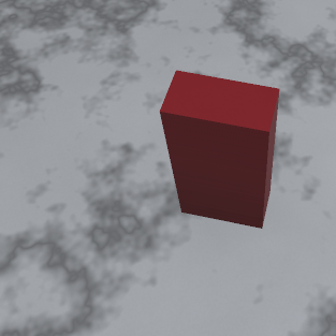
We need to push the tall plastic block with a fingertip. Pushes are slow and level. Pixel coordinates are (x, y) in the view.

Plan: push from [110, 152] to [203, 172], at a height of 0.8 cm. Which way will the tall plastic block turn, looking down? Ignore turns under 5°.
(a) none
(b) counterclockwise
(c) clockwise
c

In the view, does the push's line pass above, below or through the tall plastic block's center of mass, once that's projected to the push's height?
Above it

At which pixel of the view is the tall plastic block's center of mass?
[224, 158]

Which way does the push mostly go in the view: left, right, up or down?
right
